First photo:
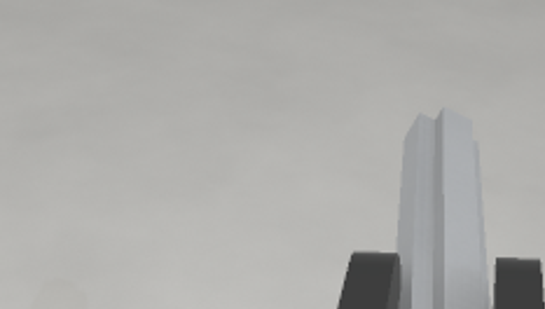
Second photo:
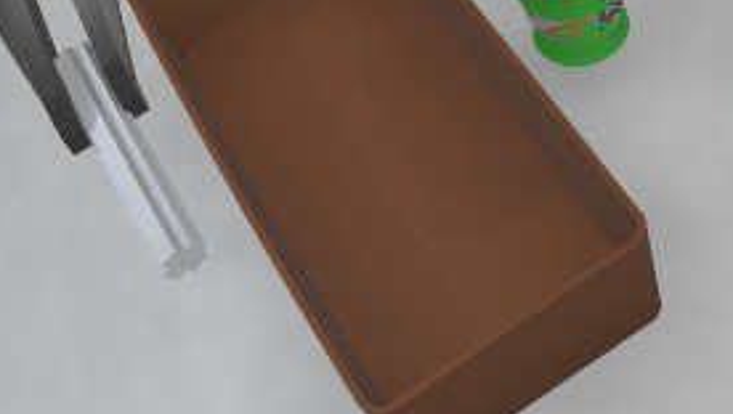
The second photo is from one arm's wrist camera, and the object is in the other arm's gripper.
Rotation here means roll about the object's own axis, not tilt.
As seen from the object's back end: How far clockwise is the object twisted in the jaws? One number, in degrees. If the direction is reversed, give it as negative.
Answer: +28
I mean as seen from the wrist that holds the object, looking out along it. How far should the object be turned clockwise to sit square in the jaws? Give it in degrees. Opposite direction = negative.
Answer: -28
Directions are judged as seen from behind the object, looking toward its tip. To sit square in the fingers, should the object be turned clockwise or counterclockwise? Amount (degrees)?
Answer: counterclockwise, 28 degrees
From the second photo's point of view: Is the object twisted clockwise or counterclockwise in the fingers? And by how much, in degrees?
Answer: counterclockwise, 28 degrees
